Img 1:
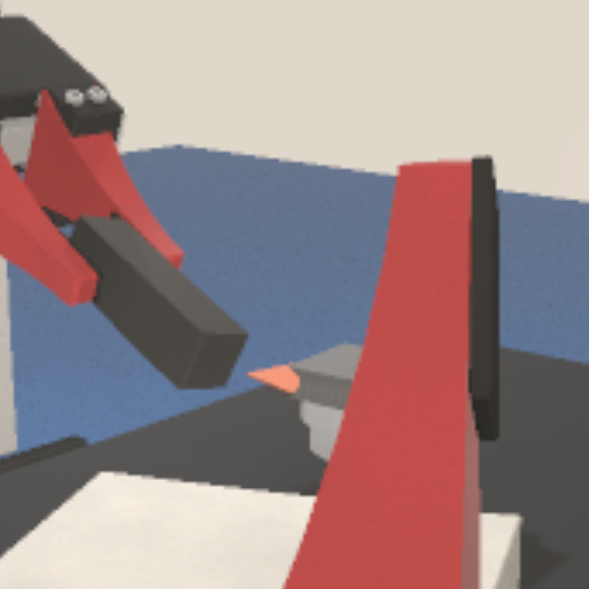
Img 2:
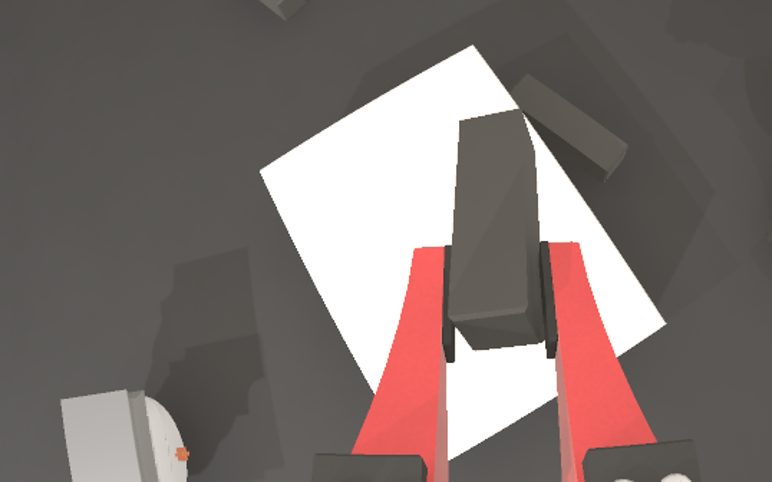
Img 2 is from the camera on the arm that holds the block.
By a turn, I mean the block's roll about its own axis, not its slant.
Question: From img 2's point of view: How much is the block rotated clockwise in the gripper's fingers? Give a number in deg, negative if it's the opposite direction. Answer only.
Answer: -14
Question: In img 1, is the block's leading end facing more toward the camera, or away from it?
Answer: Toward
